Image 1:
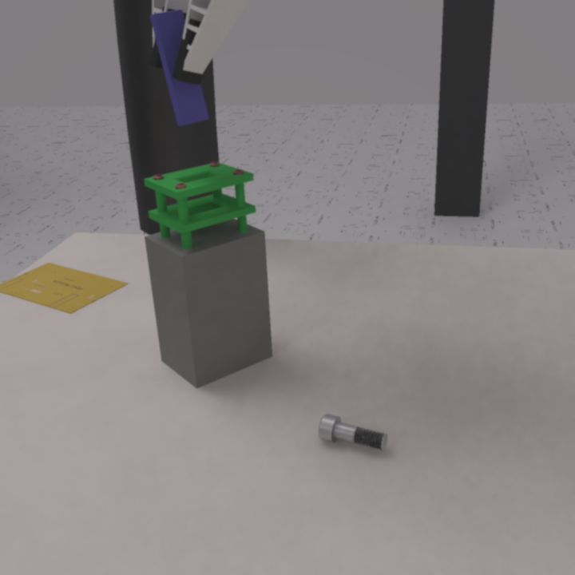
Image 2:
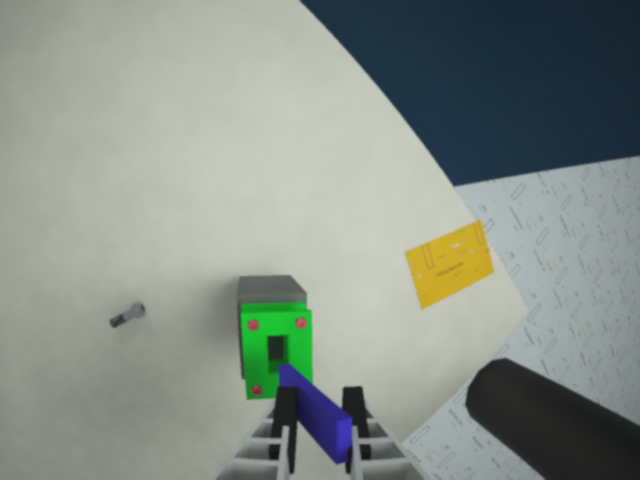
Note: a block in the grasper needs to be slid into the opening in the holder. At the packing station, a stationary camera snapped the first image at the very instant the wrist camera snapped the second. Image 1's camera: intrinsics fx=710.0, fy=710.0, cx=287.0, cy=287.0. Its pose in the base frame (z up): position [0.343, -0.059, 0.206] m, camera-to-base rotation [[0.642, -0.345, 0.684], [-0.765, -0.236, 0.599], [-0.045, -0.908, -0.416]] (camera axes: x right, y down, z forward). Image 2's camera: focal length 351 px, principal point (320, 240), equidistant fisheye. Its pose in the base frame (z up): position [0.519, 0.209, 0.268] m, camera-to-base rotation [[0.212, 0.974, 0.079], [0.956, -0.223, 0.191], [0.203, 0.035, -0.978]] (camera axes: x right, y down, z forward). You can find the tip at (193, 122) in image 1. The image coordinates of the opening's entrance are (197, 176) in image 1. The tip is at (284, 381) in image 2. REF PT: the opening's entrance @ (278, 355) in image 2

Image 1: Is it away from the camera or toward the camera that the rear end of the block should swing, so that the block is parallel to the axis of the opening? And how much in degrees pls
toward, 9°
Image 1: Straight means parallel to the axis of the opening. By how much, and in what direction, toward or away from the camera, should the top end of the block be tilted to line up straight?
9° toward the camera
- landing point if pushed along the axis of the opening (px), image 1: (199, 176)
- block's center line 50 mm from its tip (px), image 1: (167, 18)
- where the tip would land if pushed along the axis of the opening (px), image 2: (278, 357)
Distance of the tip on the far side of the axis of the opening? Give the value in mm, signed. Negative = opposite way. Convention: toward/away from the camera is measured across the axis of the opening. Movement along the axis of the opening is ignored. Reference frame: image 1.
0.5
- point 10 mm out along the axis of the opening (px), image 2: (280, 363)
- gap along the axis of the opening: 27.3 mm
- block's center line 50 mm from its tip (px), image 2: (340, 438)
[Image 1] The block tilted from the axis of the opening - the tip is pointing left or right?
right
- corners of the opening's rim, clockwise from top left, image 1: (175, 178), (209, 170), (219, 174), (185, 182)
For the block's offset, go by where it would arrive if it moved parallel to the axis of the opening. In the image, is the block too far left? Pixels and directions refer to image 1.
No
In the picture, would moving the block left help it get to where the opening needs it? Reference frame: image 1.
Yes
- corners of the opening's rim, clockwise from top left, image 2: (267, 336), (287, 335), (288, 374), (269, 375)
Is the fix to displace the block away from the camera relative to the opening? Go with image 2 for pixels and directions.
No
